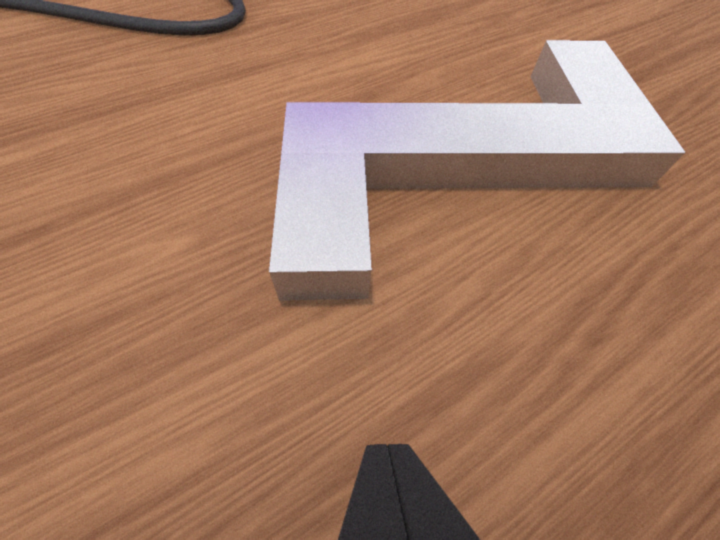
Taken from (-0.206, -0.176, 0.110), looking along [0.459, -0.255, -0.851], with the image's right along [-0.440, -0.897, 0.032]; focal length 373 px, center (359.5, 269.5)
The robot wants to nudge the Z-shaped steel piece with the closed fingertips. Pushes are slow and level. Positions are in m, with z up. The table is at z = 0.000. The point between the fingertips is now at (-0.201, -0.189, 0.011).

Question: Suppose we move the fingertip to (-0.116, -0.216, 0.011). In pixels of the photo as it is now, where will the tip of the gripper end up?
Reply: (341, 182)

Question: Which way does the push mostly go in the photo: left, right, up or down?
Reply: up

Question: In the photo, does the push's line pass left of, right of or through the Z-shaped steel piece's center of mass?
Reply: Left of it

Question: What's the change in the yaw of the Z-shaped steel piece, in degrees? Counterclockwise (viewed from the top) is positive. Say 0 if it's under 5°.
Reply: -17

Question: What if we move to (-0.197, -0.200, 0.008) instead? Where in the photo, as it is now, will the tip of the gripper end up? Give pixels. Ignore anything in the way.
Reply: (417, 414)
